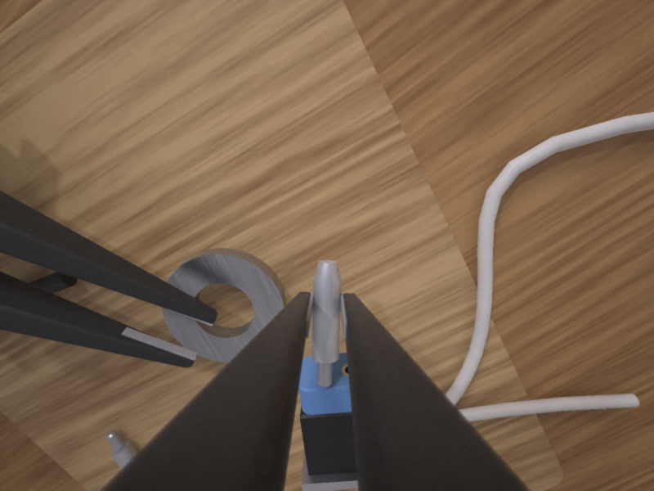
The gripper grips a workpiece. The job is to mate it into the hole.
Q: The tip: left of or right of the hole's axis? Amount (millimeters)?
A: 11.3 mm left
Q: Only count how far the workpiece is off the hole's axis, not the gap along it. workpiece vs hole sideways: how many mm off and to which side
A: 11.3 mm, left
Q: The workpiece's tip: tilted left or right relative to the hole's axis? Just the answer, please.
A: Left
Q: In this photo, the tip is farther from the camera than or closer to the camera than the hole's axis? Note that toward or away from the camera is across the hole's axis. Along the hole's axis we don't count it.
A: Closer
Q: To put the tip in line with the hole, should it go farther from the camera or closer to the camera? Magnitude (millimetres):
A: 9.5 mm farther
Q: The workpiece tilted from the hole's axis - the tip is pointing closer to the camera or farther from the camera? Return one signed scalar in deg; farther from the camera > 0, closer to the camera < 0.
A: -11
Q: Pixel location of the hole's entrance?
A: (351, 369)
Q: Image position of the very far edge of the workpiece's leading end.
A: (324, 382)
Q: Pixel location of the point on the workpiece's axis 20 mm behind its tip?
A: (325, 333)
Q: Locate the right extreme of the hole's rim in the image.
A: (359, 369)
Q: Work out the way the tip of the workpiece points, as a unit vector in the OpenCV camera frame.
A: [-0.03, 0.99, 0.13]
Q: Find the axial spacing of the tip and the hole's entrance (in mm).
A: 2.2
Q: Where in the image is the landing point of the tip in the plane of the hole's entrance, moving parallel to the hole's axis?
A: (324, 389)
